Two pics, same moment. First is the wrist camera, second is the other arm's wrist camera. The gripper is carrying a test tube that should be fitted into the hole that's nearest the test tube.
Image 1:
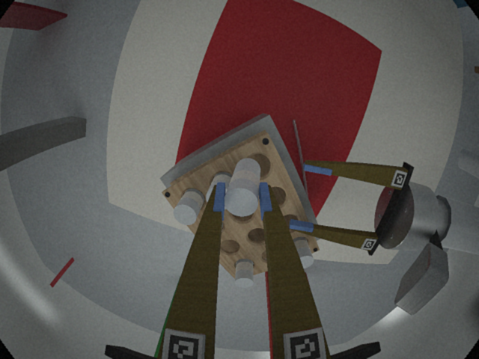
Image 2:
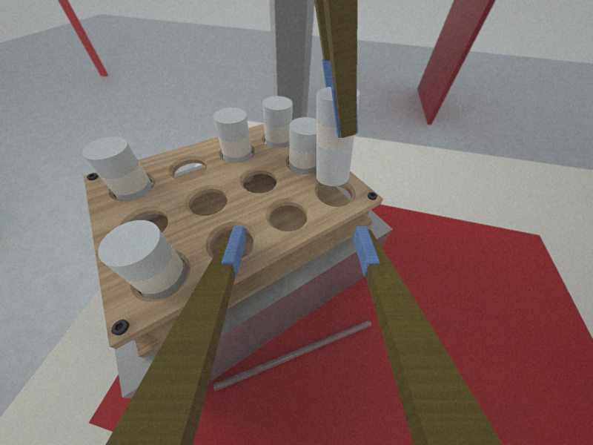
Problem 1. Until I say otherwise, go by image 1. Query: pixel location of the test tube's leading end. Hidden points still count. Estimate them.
[248, 169]
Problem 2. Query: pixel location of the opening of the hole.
[258, 166]
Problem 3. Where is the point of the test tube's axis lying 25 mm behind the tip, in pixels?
[245, 181]
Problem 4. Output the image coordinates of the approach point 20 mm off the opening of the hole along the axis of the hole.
[259, 174]
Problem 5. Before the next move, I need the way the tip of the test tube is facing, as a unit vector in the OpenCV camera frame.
[0.13, -0.46, 0.88]
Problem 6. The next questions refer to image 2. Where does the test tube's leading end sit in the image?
[332, 177]
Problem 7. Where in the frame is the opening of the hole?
[335, 191]
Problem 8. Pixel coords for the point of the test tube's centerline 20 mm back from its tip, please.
[334, 151]
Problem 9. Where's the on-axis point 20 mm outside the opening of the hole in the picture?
[340, 169]
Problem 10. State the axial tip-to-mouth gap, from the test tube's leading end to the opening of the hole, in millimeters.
4.9
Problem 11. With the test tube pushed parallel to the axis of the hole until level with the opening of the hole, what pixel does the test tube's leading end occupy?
[331, 182]
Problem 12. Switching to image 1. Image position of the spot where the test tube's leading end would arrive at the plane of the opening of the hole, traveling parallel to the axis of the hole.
[248, 167]
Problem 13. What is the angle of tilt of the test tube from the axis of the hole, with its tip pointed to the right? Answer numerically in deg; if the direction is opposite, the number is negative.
+5.7
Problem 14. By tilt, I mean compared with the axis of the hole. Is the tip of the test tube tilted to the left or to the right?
The tip is tilted to the right.
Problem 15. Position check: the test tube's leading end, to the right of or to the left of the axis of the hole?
left
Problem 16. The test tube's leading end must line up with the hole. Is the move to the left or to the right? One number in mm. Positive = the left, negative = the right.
-9.9
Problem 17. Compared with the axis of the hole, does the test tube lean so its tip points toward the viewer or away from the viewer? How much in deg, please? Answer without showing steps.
4.5° toward
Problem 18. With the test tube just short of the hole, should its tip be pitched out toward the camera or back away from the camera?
Back away from the camera
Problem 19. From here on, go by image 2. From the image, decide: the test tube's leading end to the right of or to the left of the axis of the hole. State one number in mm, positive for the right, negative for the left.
-4.0
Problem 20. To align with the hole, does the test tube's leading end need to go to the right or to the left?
right
